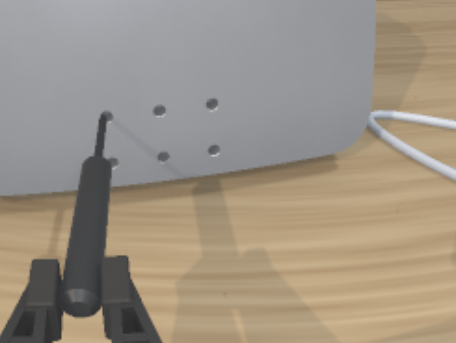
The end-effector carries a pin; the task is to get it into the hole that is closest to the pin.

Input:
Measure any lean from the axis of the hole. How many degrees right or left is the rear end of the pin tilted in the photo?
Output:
4° left.
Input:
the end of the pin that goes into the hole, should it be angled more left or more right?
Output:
left
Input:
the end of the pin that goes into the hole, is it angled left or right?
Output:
right
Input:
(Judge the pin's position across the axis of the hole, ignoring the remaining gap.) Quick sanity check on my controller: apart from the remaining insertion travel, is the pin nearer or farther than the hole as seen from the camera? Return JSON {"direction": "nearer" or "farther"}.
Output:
{"direction": "nearer"}
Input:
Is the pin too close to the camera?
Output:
Yes.
